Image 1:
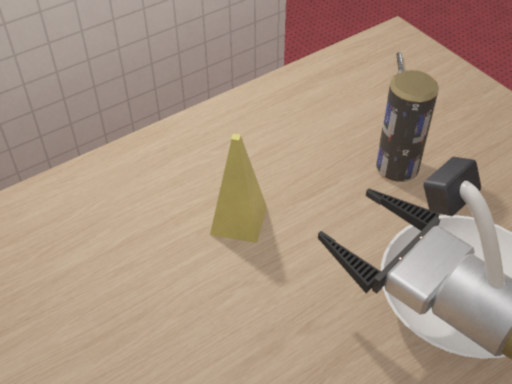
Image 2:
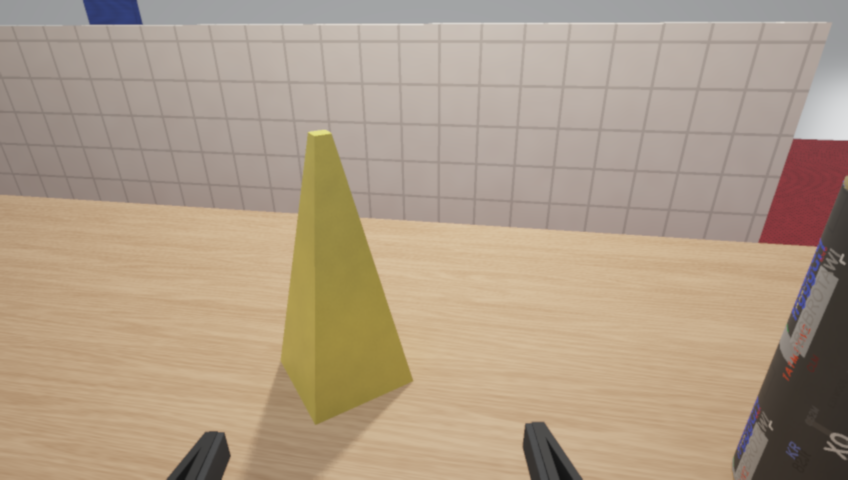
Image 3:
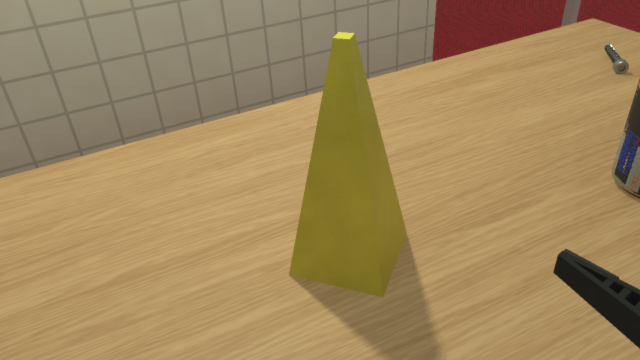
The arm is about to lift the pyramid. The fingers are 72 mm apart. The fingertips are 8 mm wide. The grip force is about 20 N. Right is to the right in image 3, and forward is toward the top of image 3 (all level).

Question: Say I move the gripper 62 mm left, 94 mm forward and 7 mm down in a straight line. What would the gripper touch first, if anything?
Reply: The pyramid
